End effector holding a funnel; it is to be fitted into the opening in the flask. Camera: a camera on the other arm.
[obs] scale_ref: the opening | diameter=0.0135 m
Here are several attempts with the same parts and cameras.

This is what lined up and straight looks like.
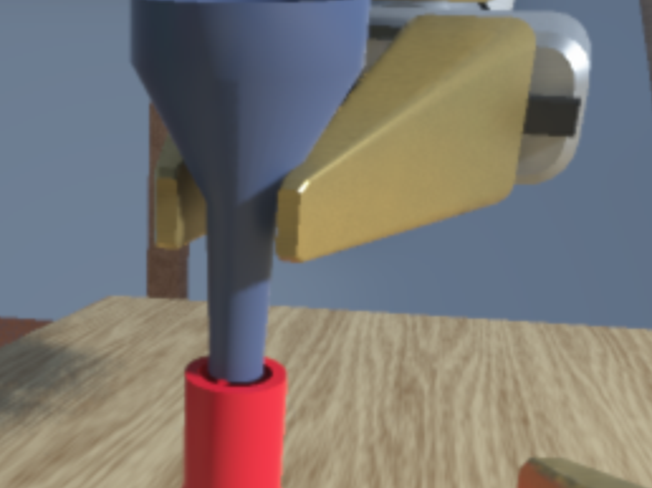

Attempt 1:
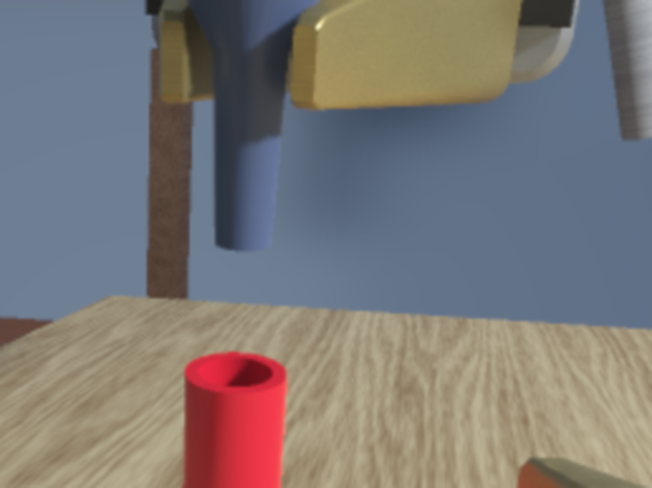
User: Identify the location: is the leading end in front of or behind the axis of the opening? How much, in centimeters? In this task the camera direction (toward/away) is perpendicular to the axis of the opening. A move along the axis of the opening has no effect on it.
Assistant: behind, 0.19 cm
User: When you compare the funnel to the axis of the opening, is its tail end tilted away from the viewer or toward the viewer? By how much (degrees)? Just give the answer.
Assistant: away, 2°
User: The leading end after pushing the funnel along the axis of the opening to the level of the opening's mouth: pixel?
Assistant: [237, 367]
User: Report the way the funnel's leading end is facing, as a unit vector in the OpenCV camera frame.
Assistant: [-0.01, 0.90, 0.43]
